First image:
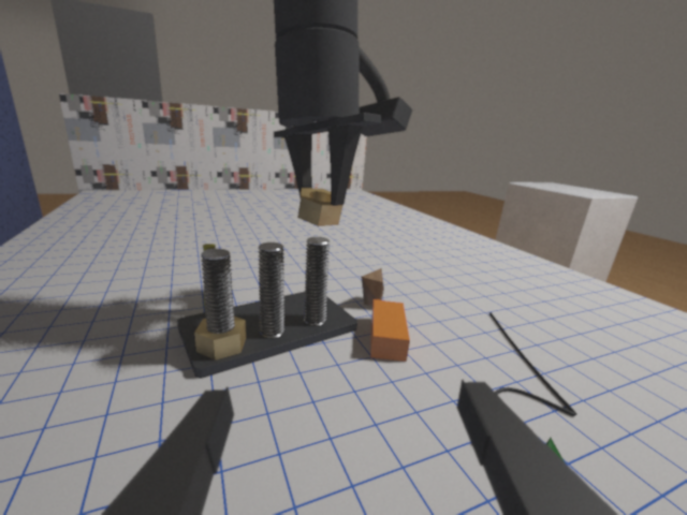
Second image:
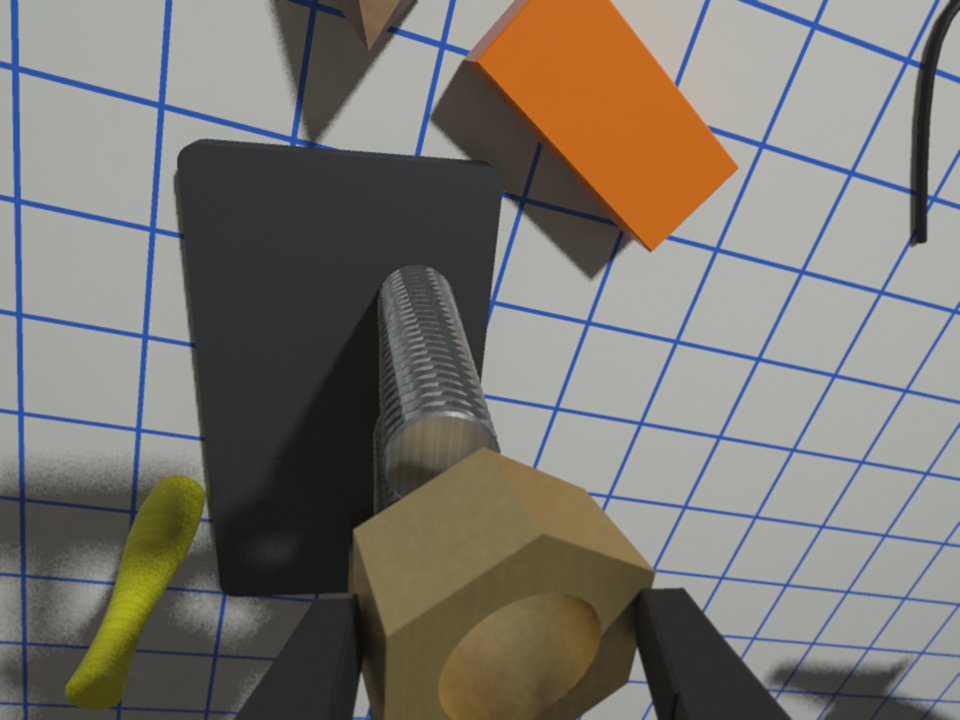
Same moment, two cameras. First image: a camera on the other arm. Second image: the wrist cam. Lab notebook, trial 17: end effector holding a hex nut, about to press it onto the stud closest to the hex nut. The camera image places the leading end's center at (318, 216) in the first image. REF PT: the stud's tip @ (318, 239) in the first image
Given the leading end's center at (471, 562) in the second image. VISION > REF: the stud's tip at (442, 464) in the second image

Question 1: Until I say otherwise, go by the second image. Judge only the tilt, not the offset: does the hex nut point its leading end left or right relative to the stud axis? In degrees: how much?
left, 13°
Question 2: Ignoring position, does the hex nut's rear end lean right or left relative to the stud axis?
right
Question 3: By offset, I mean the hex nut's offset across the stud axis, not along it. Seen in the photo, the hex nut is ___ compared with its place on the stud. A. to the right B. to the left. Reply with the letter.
A
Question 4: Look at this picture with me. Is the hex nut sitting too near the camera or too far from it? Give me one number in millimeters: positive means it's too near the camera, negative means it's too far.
-3.1 mm
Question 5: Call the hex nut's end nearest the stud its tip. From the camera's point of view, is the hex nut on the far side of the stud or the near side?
The far side
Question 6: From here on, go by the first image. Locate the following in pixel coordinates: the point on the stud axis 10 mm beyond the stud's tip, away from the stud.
(318, 229)
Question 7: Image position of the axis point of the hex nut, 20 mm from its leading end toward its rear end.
(322, 196)
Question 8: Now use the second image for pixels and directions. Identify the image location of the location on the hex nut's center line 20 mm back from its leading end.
(522, 660)
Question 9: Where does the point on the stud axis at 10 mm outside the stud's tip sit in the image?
(447, 496)
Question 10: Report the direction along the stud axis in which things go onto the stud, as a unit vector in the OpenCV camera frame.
[-0.15, -0.44, 0.89]
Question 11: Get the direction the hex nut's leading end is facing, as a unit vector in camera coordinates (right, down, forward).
[-0.36, -0.41, 0.84]
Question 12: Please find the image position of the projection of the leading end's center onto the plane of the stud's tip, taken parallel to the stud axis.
(454, 475)
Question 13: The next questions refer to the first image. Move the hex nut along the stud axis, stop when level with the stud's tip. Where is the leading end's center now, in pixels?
(317, 240)
